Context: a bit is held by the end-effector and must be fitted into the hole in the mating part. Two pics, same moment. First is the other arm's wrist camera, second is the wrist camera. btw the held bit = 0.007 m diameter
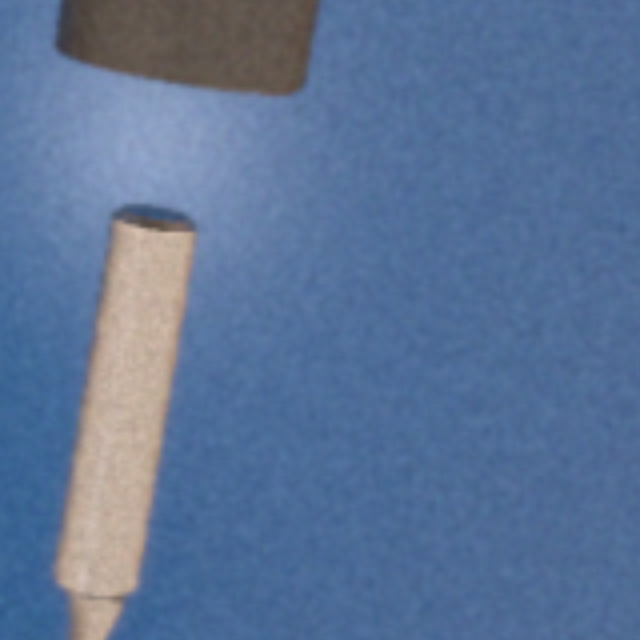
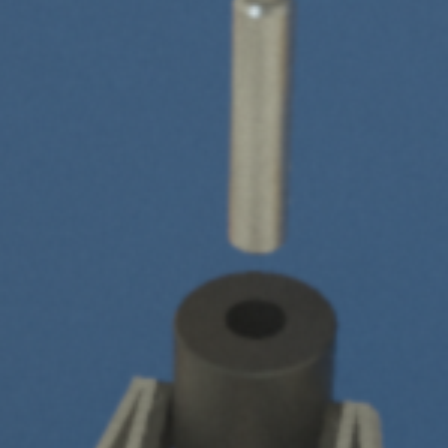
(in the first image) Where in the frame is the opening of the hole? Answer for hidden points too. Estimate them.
[179, 70]

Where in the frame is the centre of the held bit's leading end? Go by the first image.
[156, 212]

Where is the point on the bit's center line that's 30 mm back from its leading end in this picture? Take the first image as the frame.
[95, 572]

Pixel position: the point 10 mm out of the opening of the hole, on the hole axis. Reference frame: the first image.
[158, 195]

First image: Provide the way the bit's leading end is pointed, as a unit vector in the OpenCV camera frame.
[0.17, -0.98, -0.13]

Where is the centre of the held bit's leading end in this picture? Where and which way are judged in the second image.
[257, 239]

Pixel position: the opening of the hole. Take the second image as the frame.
[255, 318]

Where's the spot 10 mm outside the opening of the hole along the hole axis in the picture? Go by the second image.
[257, 249]

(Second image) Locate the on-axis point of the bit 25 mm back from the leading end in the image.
[263, 48]

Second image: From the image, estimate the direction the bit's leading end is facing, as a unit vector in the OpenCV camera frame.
[-0.05, 0.91, 0.40]

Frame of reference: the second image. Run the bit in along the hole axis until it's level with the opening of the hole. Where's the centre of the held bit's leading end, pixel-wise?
[255, 318]

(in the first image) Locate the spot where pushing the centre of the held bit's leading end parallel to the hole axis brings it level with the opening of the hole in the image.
[179, 70]
